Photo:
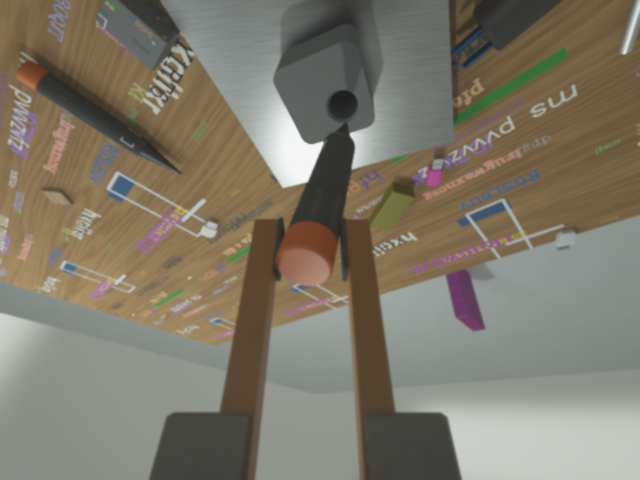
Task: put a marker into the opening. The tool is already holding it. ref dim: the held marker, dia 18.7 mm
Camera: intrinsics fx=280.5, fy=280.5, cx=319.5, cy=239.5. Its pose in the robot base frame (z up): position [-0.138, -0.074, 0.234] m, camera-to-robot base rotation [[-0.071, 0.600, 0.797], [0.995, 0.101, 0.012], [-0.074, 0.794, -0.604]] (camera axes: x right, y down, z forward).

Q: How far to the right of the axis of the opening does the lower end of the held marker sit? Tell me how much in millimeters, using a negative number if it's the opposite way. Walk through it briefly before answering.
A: Leading end at [346, 123], opening at [343, 106]
Gap along the axis ≈ 10.7 mm
Pushed straight in, it lands at [346, 115]
Its miss has a component of 3.5 px right
Scale that way ≈ 1.47 px/mm
Offset = 3.5 / 1.47 = 2.4 mm
Answer: 2.4
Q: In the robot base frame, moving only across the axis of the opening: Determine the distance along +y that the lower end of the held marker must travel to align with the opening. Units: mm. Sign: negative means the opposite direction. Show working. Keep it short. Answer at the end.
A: Move right ≈ -2.4 mm, along [-0.10, 0.99, 0.00]
Move to the far side ≈ -6.0 mm, along [0.99, 0.10, 0.00]
y: -2.4 × 0.99 + -6.0 × 0.1 = -3.0 mm
Answer: -3.0
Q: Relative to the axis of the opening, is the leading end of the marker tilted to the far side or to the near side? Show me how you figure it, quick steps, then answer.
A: Leading end at [346, 123]
50 mm back along its center line: [336, 155]
If it were straight, that would be at [344, 171]
The difference has a component of 15.1 px to the near side
At about 1.5 px/mm, that's 15.1 / 1.5 = 10.1 mm
Its back end leans asin(10.1 / 50) = 12° that way, so its leading end points to the far side
Answer: far side
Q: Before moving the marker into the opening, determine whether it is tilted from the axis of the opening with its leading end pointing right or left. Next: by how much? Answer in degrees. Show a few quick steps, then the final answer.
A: Leading end at [346, 123]
50 mm back along its center line: [336, 155]
If it were straight, that would be at [344, 171]
The difference has a component of 8.4 px left
At about 1.83 px/mm, that's 8.4 / 1.83 = 4.6 mm
Its back end leans asin(4.6 / 50) = 5° that way, so its leading end points right
Answer: right, 5°
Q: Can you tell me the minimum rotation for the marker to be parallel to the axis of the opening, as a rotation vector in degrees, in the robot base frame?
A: [-6, 11, 0]
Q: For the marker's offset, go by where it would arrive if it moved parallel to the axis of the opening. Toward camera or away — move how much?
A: 6.0 mm toward the camera.
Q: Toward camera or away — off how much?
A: 6.0 mm away from the camera.
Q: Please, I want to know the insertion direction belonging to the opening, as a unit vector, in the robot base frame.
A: [0.00, 0.00, -1.00]
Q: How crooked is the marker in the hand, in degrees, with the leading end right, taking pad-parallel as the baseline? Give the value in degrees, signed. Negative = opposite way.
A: 10
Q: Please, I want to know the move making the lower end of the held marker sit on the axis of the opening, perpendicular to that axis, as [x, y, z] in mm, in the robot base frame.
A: [-5.7, -3.0, 0.0]
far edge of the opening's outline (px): [342, 120]
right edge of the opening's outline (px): [358, 106]
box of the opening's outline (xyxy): [328, 91, 358, 120]
